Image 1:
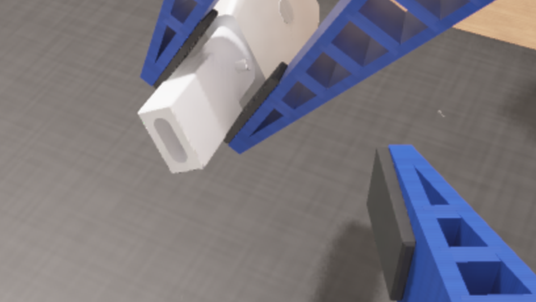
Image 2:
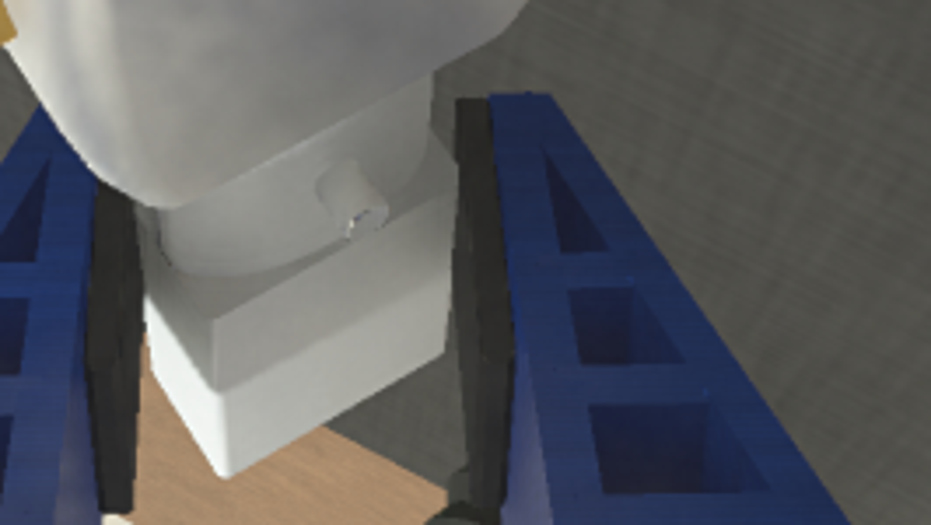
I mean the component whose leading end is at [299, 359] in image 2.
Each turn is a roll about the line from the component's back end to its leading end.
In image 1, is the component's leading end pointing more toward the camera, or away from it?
Toward
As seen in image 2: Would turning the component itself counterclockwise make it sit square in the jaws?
No
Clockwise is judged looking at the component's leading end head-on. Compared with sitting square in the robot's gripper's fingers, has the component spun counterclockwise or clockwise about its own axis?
Clockwise
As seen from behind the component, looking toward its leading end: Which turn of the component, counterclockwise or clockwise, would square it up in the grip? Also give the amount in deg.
Clockwise, 31 degrees
